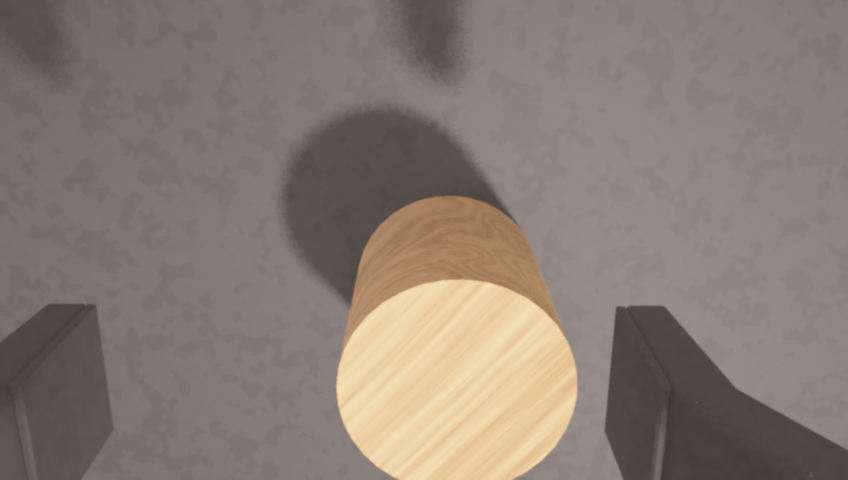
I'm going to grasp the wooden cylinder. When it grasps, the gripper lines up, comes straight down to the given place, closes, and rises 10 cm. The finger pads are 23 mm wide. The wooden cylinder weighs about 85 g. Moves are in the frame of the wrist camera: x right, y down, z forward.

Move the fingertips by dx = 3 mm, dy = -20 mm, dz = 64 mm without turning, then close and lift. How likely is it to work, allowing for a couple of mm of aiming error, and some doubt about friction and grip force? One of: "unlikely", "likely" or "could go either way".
could go either way

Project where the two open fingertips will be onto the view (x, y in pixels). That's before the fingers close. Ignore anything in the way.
[223, 245] and [561, 246]

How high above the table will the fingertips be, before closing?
37 mm

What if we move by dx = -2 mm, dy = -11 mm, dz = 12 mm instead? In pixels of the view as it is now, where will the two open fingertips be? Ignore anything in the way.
[123, 298] and [584, 300]

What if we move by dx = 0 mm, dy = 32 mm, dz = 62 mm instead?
[208, 459] and [549, 460]

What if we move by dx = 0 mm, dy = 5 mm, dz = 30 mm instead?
[165, 367] and [574, 369]

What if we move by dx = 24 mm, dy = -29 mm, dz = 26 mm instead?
[279, 196] and [698, 198]
